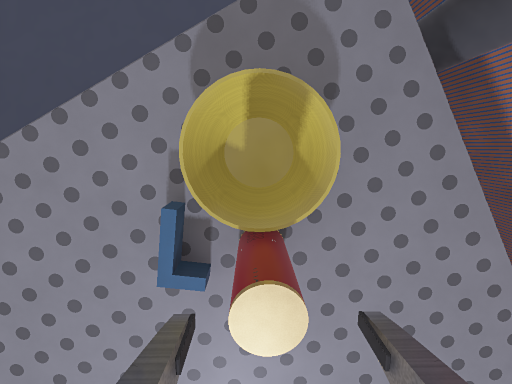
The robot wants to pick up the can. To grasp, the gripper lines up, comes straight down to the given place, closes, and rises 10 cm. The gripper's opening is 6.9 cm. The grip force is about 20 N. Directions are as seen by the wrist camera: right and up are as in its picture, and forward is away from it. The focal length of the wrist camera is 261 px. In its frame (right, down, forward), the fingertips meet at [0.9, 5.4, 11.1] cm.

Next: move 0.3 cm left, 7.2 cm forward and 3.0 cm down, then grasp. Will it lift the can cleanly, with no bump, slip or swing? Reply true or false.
true

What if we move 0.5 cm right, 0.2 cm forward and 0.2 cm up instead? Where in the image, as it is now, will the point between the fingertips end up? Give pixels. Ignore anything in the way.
[287, 311]

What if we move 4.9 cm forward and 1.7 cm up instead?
[269, 252]

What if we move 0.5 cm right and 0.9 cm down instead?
[288, 339]

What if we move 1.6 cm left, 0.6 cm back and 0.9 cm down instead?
[237, 348]

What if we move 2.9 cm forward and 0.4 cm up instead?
[272, 285]

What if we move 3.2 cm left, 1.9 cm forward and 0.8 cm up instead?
[210, 283]

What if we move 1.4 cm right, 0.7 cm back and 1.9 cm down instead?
[314, 375]

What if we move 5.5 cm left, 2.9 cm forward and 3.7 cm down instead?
[169, 361]
